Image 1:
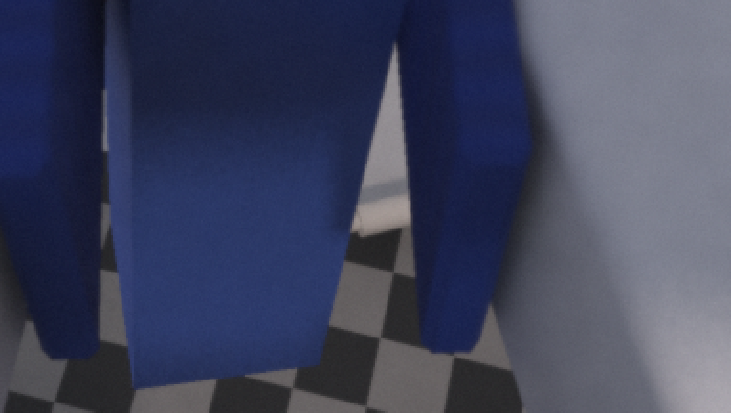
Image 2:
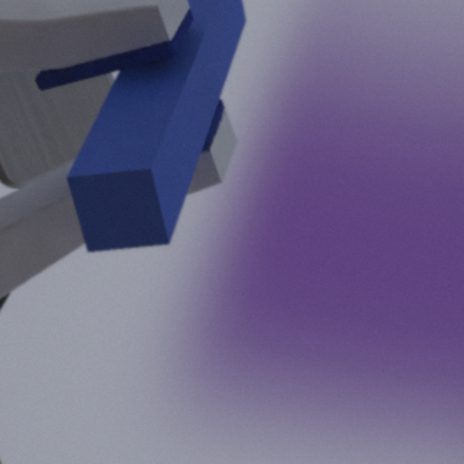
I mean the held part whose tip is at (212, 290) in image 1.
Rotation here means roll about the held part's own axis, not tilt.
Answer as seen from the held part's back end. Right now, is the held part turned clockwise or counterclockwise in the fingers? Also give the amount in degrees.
counterclockwise, 8 degrees

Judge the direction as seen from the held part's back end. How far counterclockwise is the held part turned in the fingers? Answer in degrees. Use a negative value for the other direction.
8

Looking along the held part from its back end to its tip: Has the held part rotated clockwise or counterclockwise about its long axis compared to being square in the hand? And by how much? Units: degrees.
counterclockwise, 8 degrees

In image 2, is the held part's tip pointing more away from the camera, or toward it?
toward

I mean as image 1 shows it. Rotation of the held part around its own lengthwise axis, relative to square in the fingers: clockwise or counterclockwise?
counterclockwise
